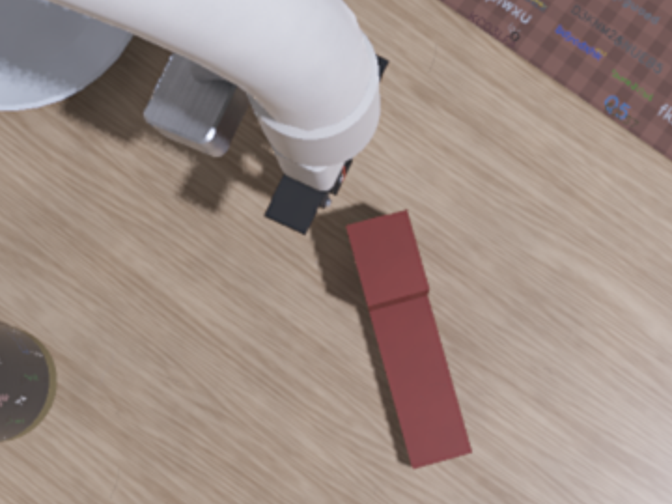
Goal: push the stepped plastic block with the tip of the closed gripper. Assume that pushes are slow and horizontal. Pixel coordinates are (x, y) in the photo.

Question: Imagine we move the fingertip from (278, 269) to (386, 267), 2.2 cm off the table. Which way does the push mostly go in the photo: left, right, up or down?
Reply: right

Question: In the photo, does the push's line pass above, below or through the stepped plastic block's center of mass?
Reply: Above it

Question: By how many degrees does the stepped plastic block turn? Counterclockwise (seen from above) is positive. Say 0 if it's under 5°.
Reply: -21
